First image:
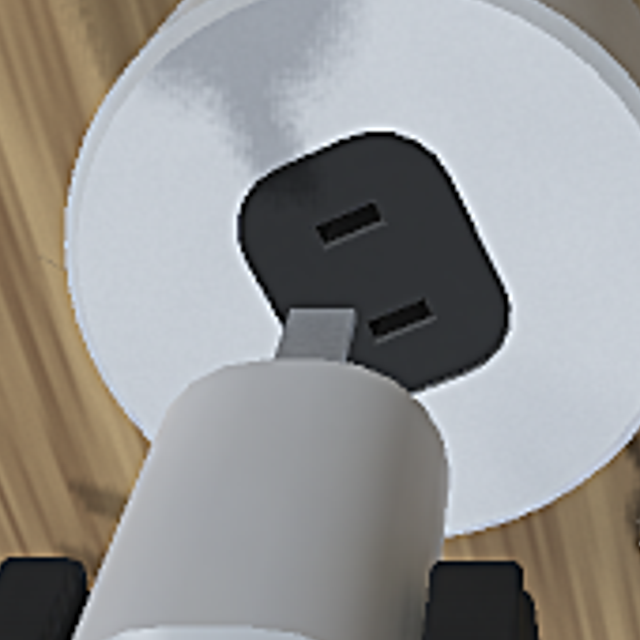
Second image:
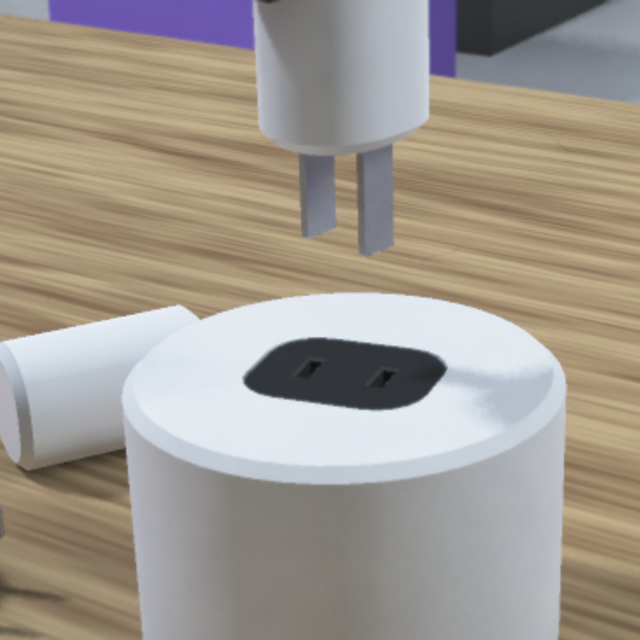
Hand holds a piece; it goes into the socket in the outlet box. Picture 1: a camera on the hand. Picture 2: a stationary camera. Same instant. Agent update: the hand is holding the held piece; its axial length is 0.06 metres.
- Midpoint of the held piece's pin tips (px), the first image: (327, 371)
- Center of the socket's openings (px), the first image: (374, 273)
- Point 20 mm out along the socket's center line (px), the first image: (354, 355)
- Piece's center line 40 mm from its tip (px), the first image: (266, 607)
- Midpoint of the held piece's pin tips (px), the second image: (347, 242)
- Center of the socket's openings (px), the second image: (344, 372)
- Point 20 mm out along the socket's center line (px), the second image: (341, 255)
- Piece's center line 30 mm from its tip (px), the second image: (342, 54)
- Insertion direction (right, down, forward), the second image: [0.05, 0.88, 0.46]
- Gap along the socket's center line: 21.0 mm
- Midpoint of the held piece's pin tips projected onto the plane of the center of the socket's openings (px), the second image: (350, 365)
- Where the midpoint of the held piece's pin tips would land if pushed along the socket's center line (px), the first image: (351, 284)
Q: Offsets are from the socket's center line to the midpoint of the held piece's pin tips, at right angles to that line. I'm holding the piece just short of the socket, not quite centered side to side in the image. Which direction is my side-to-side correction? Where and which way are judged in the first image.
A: Rightward.
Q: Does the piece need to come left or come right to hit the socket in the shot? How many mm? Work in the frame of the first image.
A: Right, 2.2 mm
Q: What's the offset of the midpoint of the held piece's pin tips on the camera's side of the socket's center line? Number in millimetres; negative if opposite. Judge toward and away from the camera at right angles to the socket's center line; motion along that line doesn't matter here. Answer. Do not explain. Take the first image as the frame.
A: -2.0
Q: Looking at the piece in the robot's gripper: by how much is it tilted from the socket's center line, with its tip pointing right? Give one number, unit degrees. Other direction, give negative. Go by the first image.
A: 0
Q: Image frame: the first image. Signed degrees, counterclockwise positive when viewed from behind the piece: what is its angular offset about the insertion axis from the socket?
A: -24
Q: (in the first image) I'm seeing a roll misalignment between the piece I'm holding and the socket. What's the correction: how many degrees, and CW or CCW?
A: 24° CCW
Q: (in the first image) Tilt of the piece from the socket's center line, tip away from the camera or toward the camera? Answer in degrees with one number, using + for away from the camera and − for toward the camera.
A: 0
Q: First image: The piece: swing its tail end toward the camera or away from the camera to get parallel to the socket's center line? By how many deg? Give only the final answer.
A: 0 degrees
